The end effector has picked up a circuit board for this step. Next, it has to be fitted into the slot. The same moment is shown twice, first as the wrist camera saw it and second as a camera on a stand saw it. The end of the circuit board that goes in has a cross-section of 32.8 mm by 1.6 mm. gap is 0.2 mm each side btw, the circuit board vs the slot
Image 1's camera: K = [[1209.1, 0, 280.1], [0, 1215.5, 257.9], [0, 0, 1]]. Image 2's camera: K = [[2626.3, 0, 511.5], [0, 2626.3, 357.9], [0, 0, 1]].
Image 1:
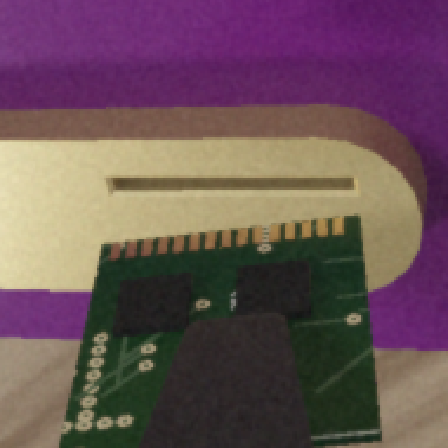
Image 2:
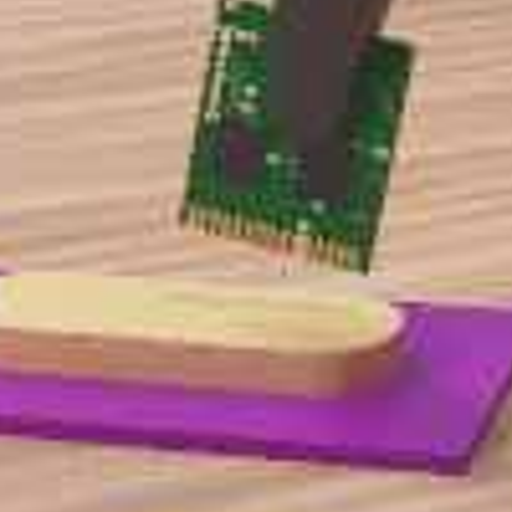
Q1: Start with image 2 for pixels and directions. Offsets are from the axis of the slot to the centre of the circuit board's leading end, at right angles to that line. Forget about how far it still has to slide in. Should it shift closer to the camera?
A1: No
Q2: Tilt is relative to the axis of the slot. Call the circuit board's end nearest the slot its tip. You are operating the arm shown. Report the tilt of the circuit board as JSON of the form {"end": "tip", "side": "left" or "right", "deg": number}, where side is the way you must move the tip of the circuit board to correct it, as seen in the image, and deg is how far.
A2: {"end": "tip", "side": "right", "deg": 12}
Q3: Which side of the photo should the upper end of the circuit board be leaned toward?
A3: The left.
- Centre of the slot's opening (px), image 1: (229, 186)
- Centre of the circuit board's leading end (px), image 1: (231, 233)
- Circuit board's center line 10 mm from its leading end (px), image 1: (228, 280)
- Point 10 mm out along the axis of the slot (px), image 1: (212, 234)
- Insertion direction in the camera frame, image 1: [0.19, -0.64, 0.74]
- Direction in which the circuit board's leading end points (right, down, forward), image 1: [0.00, -0.57, 0.82]
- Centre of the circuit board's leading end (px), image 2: (273, 248)
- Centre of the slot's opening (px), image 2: (261, 303)
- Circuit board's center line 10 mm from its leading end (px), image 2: (284, 191)
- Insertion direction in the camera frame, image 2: [0.00, 0.93, 0.38]
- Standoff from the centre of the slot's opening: 10 mm
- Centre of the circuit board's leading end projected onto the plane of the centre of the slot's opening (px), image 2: (275, 304)
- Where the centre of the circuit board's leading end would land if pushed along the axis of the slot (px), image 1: (247, 186)
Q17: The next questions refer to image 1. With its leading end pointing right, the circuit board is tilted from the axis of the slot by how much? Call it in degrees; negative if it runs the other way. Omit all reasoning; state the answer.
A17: -8
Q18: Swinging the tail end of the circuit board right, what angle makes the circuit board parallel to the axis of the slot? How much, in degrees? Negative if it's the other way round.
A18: -8
